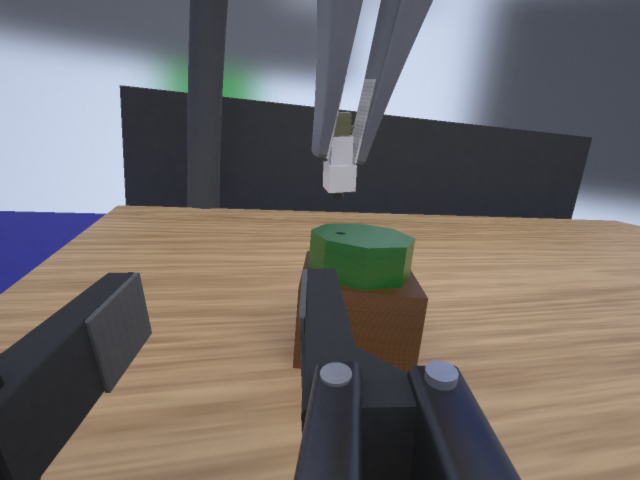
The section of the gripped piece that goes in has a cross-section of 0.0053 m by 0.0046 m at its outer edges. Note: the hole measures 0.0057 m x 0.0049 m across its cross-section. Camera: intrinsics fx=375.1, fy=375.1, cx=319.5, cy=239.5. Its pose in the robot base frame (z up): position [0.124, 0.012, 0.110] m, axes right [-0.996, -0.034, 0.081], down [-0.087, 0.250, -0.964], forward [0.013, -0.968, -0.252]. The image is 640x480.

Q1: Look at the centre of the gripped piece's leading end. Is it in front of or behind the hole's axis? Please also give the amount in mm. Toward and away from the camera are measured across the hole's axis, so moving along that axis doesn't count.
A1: Can't tell exactly from this view: somewhere between 8.0 mm in front and 2.0 mm behind. I'd look again from closer, or from another side.

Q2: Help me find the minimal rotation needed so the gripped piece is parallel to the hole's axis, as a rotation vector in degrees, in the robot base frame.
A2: [10, -4, 0]

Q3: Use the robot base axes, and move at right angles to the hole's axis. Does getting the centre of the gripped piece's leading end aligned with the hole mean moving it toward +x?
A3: no

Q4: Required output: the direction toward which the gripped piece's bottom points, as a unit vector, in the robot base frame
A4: [-0.06, -0.18, -0.98]

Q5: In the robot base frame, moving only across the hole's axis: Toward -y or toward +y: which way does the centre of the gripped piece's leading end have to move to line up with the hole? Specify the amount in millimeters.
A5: Unclear from this view: somewhere between 8.0 mm -y and 3.0 mm +y. I'd look again from closer, or from another side.

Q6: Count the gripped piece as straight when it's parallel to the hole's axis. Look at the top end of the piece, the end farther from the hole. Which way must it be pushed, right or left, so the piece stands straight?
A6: Right

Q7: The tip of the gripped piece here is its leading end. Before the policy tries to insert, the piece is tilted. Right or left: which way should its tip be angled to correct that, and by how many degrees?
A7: Left, 3 degrees

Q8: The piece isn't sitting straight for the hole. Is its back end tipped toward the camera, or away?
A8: Toward

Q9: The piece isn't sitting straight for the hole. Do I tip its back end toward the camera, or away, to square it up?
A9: Away

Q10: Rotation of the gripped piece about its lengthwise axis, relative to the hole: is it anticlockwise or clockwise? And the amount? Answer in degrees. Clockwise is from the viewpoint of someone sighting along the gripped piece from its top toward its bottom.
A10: Unclear from this view: probably between 21 deg clockwise and 23 deg anticlockwise. I'd look again from closer, or from another side.

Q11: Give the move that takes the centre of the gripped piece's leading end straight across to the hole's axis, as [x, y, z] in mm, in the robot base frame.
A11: [-3.0, -4.1, 0.0]

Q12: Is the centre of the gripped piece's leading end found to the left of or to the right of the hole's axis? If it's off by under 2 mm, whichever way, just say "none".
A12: left

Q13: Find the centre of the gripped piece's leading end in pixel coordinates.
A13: (338, 198)

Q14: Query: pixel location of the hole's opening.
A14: (340, 233)

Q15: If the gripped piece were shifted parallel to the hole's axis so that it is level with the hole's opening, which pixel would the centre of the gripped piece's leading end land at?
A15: (335, 234)

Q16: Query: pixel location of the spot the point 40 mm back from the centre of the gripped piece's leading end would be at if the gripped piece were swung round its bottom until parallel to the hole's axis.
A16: (346, 115)

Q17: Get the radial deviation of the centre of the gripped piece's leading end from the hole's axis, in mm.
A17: 5.1 mm
